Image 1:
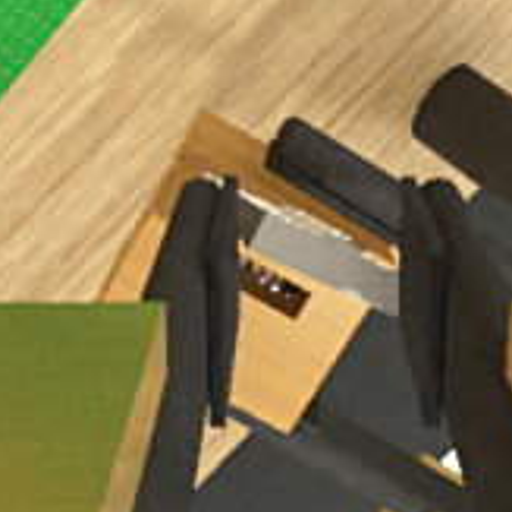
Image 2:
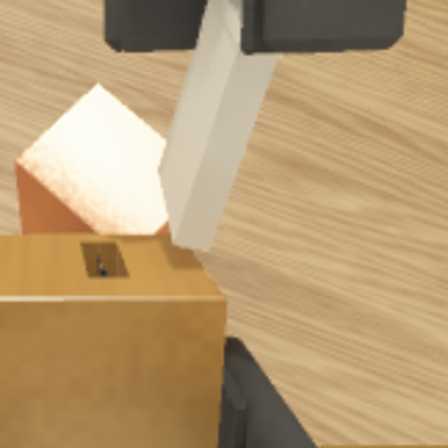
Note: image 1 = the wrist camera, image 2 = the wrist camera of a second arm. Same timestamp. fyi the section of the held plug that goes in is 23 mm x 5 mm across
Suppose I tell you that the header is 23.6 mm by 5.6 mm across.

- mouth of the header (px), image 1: (242, 272)
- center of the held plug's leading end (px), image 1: (259, 216)
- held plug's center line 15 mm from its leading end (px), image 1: (294, 239)
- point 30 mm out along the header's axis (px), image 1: (235, 341)
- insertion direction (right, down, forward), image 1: [0.01, -0.28, 0.96]
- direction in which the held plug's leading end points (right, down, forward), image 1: [-0.35, -0.23, 0.91]
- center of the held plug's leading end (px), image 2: (180, 210)
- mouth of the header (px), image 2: (103, 258)
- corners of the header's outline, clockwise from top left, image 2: (79, 241), (116, 241), (130, 278), (88, 278)
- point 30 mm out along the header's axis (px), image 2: (107, 33)
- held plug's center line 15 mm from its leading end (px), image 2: (213, 110)
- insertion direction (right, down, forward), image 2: [0.00, 0.93, 0.36]
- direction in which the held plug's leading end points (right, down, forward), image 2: [-0.21, 0.77, 0.61]
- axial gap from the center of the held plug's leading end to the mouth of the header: 6.3 mm
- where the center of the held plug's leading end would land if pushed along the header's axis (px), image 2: (178, 253)
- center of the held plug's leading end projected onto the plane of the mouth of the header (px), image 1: (260, 206)

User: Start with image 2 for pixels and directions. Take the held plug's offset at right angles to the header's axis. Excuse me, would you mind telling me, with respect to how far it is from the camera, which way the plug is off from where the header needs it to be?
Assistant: Too far from the camera

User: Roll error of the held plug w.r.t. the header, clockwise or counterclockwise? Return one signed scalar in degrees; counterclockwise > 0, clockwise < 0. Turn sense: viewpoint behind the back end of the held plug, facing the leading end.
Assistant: 1

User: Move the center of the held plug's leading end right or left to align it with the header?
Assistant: left

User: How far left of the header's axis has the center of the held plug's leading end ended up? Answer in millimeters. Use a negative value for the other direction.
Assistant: -10.8

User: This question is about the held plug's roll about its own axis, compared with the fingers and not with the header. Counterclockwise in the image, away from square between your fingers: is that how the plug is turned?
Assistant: No

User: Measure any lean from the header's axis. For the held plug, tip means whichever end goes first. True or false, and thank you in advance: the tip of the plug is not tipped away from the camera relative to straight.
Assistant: False

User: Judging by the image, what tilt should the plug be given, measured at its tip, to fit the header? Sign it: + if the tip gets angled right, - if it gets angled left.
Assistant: 14°

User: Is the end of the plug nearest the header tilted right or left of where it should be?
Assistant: left
